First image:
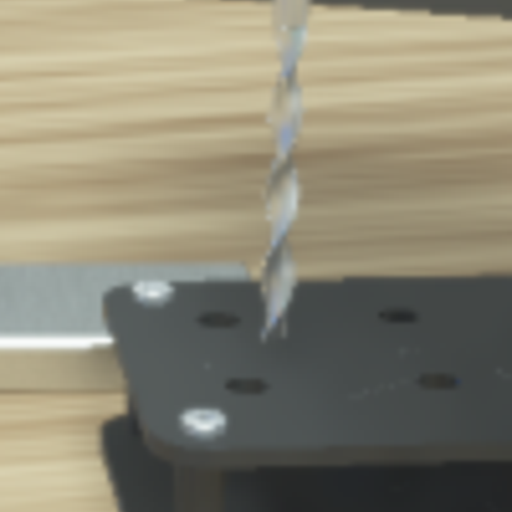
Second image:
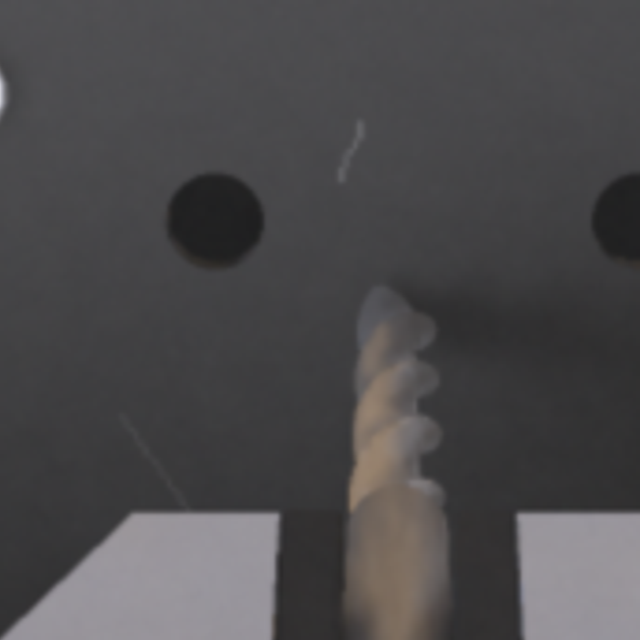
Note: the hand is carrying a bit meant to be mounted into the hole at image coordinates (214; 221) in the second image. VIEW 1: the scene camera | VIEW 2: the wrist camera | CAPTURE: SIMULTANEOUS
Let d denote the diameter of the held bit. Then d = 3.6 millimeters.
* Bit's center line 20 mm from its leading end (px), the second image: (397, 429)
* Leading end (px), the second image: (397, 317)
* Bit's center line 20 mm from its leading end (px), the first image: (283, 155)
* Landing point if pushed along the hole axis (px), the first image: (273, 356)
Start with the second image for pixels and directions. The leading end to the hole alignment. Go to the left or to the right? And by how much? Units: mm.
8.6 mm left
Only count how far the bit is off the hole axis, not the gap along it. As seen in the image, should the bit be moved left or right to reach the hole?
Left
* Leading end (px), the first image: (274, 336)
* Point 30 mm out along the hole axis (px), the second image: (172, 368)
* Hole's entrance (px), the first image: (247, 386)
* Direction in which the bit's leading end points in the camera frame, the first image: [-0.05, 0.97, 0.23]
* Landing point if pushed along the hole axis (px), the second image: (397, 307)
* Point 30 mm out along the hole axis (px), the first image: (257, 107)
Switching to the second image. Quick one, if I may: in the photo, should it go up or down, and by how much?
Up, 4.1 mm
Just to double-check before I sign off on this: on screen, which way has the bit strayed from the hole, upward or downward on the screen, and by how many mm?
Downward, 4.1 mm
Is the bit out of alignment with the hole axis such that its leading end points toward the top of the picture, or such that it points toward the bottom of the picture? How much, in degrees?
1° up
